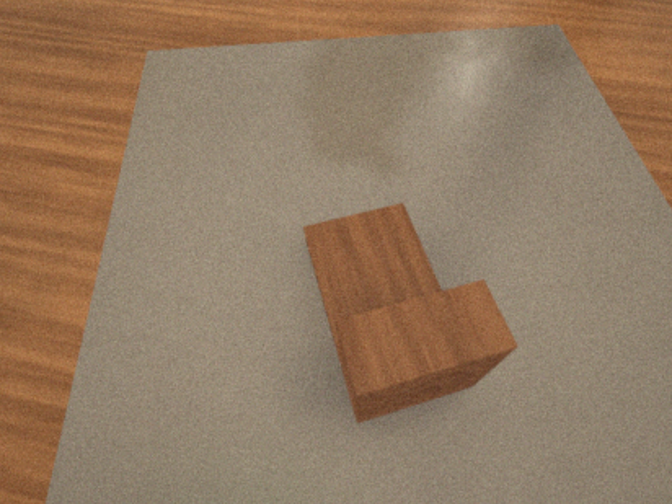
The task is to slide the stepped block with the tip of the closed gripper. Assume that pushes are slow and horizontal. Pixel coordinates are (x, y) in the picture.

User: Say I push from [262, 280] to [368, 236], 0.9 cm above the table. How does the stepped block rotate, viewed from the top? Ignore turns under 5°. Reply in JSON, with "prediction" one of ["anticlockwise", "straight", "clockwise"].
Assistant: {"prediction": "clockwise"}
